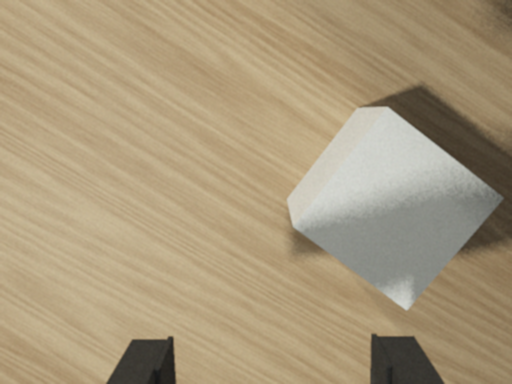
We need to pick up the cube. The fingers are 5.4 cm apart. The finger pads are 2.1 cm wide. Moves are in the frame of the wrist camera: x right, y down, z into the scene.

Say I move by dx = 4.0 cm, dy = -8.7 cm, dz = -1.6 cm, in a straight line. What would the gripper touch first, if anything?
Nothing

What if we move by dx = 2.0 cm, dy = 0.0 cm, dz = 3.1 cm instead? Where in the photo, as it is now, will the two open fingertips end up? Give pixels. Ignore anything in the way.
(248, 335) and (405, 333)

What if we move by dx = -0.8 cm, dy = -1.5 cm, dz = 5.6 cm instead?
(180, 280) and (316, 277)

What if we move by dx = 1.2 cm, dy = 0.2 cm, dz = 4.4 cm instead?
(229, 331) and (374, 330)
